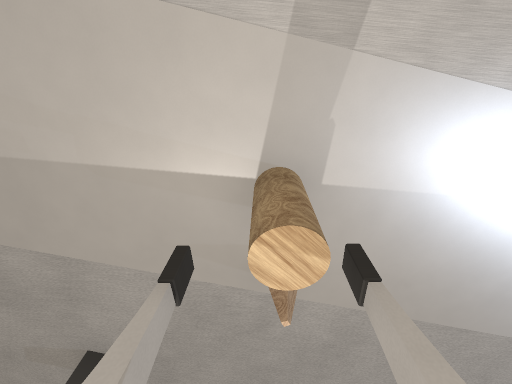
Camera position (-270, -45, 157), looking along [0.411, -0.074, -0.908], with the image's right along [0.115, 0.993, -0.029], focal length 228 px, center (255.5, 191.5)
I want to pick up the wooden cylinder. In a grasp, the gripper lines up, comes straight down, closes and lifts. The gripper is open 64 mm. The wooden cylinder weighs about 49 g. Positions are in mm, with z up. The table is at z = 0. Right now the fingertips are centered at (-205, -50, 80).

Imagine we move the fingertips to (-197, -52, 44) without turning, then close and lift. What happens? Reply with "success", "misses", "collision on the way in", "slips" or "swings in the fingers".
success

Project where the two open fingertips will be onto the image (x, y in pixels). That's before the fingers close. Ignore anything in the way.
(209, 226) and (319, 224)

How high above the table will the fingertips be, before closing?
44 mm
